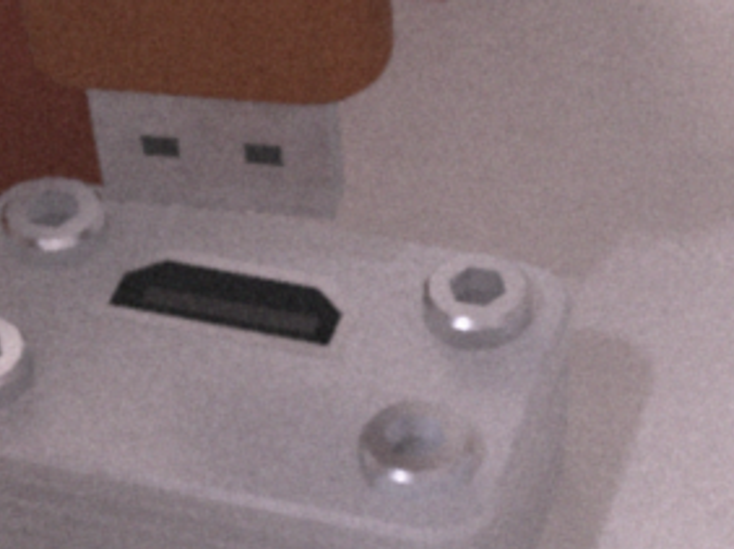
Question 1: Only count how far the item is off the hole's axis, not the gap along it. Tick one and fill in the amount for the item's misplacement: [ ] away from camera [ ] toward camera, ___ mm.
Away from camera, 2.3 mm
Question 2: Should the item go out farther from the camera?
No
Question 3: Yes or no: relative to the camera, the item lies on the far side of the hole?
Yes
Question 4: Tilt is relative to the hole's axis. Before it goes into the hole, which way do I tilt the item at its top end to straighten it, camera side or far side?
Camera side
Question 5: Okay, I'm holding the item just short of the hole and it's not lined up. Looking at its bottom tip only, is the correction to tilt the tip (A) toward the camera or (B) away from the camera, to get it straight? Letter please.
B
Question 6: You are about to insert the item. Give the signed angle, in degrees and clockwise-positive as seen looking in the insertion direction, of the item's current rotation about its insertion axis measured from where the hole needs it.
-5°
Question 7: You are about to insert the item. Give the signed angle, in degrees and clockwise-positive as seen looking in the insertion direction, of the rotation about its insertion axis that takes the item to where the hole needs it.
+5°
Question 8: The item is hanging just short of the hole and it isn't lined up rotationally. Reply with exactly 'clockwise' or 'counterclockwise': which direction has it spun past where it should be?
counterclockwise
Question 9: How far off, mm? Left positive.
-0.7 mm
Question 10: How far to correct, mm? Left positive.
0.7 mm
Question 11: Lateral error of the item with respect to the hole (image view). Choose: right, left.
Right
